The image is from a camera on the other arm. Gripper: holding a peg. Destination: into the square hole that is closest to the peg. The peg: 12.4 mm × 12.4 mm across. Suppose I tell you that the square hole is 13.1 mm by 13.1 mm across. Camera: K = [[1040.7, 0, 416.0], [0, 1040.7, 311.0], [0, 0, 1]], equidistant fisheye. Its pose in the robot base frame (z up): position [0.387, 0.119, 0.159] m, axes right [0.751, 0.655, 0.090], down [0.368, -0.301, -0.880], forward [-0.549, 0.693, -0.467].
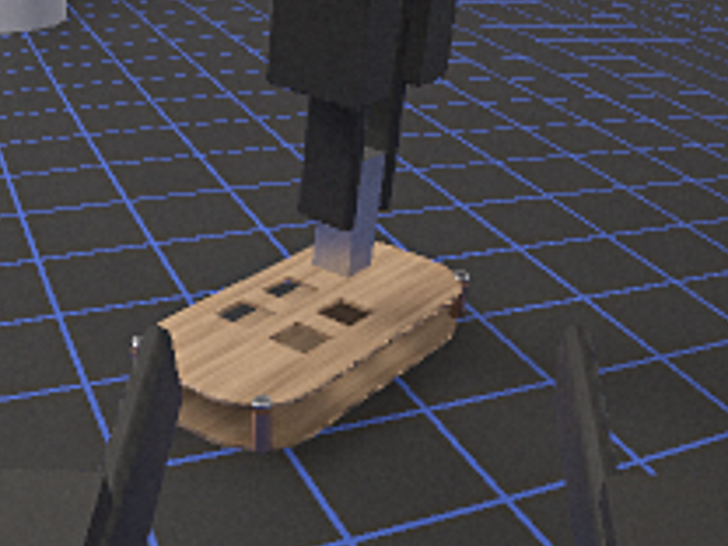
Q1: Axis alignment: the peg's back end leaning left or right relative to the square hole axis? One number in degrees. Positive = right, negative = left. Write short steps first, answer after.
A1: Tip at (341, 265)
10 mm back along its center line: (345, 233)
If it were straight, that would be at (343, 233)
The difference has a component of 1.7 px right
At about 3.52 px/mm, that's 1.7 / 3.52 = 0.5 mm
Its back end leans asin(0.5 / 10) = 3° that way, so its tip points left
Answer: 3
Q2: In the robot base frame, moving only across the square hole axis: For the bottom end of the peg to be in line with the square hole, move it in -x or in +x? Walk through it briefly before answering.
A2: Move right ≈ 1.9 mm, along [0.73, 0.68, 0.00]
Move away from the camera ≈ -1.5 mm, along [-0.68, 0.73, 0.00]
x: 1.9 × 0.73 + -1.5 × -0.68 = 2.4 mm
Answer: +x
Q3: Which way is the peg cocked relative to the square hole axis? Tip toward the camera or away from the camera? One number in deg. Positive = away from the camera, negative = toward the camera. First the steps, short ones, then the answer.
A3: If it were straight, the peg would be seen about 64° from end-on
It's seen about 66° from end-on
Its back end leans 66 - 64 = 2° away from the camera, so its tip points toward the camera
Answer: -2
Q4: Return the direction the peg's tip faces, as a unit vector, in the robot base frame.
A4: [-0.02, -0.05, -1.00]
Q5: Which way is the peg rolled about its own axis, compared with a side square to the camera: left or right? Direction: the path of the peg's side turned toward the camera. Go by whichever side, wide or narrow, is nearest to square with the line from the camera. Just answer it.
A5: left
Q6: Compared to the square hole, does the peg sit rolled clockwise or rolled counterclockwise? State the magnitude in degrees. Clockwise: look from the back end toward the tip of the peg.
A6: Hard to tell from this view: probably between 5° clockwise and 34° counterclockwise. I'd look again from closer, or from another side.
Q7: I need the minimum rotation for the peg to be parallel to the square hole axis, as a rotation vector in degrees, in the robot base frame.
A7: [3, -1, 0]
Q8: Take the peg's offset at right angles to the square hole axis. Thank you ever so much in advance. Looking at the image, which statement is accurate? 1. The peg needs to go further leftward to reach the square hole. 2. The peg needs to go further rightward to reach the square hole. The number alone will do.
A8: 2
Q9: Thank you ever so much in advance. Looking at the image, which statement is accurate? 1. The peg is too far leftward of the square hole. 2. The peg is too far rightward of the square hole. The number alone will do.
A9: 1
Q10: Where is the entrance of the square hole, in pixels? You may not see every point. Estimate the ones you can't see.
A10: (345, 311)
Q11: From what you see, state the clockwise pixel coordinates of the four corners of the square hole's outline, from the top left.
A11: (313, 312), (340, 296), (376, 310), (349, 326)
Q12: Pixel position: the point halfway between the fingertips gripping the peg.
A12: (344, 211)
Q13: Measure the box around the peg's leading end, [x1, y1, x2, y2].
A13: [311, 253, 370, 278]
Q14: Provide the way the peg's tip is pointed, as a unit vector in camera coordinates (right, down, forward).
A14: [-0.14, 0.89, 0.44]
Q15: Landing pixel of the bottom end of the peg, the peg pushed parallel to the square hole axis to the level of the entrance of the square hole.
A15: (338, 308)
